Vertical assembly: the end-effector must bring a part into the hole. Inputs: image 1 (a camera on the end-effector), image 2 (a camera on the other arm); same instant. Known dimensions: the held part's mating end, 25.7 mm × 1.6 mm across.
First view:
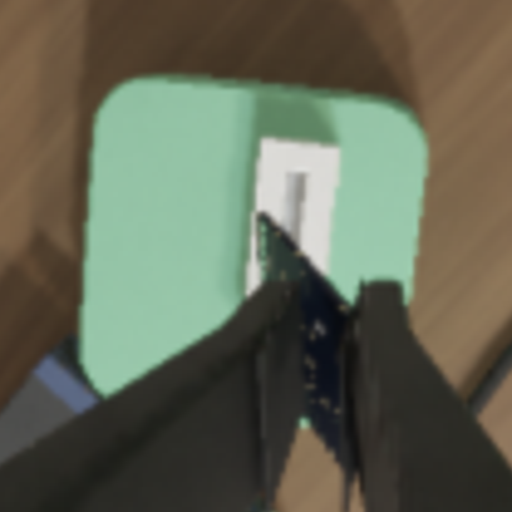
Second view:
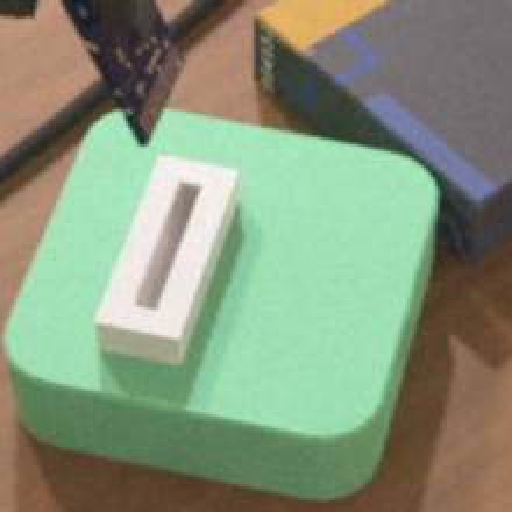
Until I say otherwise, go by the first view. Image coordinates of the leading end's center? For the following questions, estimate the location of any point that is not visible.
(261, 283)
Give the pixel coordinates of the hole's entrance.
(289, 245)
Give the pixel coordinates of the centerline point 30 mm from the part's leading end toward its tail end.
(331, 371)
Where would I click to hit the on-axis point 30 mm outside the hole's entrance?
(267, 278)
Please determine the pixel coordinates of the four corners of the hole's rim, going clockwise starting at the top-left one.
(286, 170), (306, 172), (291, 319), (272, 316)
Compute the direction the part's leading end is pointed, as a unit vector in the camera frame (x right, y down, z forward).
[-0.45, -0.47, 0.76]
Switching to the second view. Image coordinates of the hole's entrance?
(168, 244)
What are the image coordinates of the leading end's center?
(163, 103)
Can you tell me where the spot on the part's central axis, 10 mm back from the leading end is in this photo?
(133, 46)
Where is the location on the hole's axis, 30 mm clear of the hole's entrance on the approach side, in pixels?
(159, 112)
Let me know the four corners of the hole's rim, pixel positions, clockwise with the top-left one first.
(180, 182), (201, 186), (156, 308), (134, 304)
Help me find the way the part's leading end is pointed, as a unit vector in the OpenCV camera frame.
[0.38, 0.71, 0.59]
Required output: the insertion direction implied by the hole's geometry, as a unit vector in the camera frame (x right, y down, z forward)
[-0.04, 0.53, 0.85]
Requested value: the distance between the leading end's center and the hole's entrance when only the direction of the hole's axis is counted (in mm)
31.4 mm
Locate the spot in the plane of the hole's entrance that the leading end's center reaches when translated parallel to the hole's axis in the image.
(173, 241)
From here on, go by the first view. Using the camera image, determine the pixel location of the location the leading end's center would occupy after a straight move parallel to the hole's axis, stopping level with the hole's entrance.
(285, 248)
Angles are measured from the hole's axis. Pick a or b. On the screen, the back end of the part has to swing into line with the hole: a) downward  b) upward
b
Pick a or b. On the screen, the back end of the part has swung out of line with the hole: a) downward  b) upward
a
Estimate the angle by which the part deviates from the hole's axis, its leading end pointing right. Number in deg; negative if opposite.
-26.5
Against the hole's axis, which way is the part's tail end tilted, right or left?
right
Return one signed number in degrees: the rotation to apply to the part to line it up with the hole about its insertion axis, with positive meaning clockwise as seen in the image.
7.1
